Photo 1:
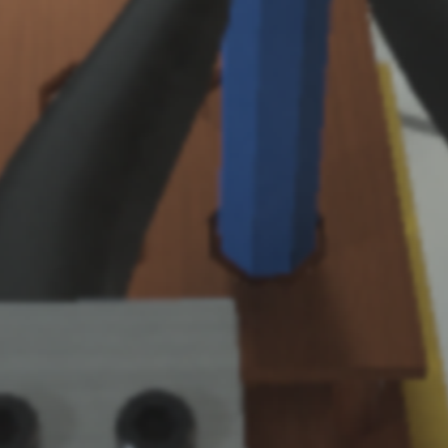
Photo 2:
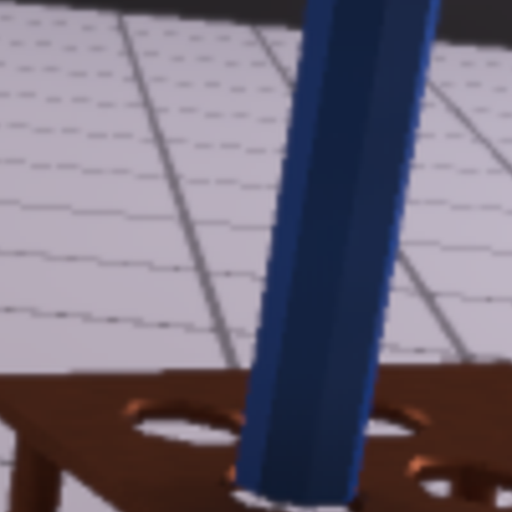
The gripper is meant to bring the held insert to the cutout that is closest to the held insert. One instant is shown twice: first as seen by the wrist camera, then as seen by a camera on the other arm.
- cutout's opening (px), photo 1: (266, 235)
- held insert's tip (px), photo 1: (266, 234)
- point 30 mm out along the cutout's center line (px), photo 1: (275, 30)
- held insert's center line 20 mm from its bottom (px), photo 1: (272, 102)
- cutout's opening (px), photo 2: (294, 489)
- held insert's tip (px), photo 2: (294, 488)
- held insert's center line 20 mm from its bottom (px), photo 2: (331, 259)
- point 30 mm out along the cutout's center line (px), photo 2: (350, 140)
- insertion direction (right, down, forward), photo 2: [-0.08, 0.93, 0.35]
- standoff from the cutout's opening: 0.2 mm
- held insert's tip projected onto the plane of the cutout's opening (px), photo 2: (294, 489)
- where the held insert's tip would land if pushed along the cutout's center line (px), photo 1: (266, 235)
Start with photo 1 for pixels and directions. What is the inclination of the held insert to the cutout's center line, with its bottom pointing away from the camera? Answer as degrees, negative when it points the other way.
0.0
